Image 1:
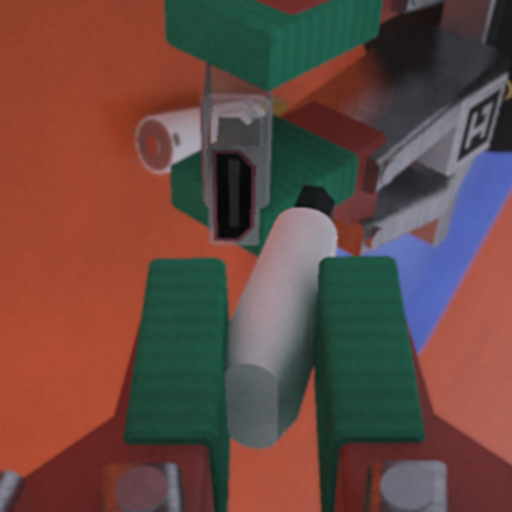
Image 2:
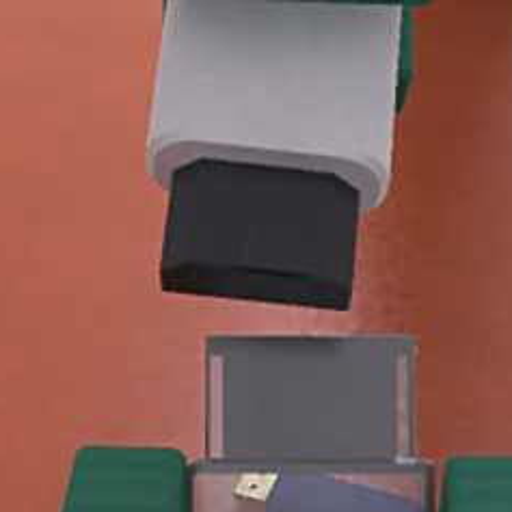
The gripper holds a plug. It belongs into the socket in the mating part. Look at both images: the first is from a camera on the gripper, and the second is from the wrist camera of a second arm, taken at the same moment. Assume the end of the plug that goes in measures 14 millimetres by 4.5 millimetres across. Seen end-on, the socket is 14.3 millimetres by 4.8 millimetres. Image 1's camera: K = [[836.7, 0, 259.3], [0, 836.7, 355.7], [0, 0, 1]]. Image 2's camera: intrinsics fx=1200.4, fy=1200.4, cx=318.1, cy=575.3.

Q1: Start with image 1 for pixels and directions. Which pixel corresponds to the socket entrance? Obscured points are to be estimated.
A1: [234, 197]
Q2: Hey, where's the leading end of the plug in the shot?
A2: [318, 229]
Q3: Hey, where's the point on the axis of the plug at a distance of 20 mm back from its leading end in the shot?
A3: [286, 314]
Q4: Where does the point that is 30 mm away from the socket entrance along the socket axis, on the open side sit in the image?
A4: [226, 354]
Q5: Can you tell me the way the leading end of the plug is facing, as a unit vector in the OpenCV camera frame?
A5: [0.25, -0.64, 0.73]
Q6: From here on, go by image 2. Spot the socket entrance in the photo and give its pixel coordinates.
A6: [309, 346]
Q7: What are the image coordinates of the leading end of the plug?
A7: [255, 287]
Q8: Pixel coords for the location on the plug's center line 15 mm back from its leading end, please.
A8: [273, 114]
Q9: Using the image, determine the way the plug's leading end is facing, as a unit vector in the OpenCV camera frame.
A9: [-0.08, 0.95, -0.30]
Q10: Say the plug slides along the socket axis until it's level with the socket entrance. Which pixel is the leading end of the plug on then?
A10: [255, 305]
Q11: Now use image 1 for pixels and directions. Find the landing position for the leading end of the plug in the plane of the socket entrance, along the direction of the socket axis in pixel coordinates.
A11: [317, 223]
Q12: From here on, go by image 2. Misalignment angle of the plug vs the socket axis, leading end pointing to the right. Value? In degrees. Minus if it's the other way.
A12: -5
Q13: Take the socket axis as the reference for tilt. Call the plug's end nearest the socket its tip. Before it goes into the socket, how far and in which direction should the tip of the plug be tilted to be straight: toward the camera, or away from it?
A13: 14° away from the camera
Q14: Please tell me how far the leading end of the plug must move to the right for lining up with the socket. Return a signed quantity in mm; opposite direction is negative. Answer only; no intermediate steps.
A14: 4.1
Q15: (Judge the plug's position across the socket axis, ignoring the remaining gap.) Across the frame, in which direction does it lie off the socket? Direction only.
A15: left
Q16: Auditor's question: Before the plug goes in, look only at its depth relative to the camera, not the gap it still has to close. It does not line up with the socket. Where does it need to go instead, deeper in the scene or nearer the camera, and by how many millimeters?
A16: Deeper in the scene, 12.0 mm
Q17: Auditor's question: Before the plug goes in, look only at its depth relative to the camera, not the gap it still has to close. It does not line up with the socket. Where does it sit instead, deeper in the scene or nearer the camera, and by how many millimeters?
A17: Nearer the camera, 12.0 mm
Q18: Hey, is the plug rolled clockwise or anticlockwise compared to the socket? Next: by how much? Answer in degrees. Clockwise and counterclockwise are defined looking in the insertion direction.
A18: 2° anticlockwise
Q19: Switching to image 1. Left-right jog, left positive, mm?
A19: 11.8 mm
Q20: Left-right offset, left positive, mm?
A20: -11.8 mm
